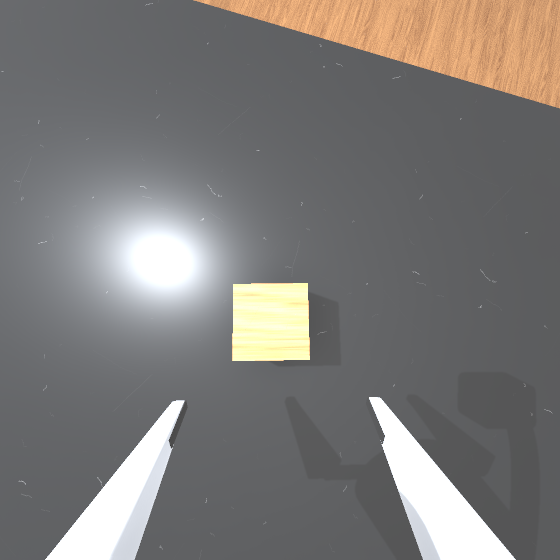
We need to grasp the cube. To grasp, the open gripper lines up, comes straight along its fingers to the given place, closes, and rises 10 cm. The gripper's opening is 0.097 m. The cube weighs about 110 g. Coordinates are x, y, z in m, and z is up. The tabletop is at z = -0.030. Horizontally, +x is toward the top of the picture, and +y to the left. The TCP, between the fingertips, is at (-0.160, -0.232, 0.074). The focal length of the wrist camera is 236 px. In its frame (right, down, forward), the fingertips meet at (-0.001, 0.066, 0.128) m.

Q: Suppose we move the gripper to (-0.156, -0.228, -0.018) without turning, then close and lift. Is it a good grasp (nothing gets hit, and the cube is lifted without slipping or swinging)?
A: No

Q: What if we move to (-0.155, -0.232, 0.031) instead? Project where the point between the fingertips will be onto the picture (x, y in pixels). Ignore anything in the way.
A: (277, 370)

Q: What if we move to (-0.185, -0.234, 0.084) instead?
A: (281, 463)

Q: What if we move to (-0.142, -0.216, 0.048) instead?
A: (253, 356)

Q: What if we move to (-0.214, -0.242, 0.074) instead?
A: (297, 511)

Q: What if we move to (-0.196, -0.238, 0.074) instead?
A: (289, 473)

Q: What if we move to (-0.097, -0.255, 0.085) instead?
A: (322, 283)

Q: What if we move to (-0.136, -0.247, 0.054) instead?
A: (301, 349)

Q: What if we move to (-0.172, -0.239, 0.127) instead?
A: (299, 511)
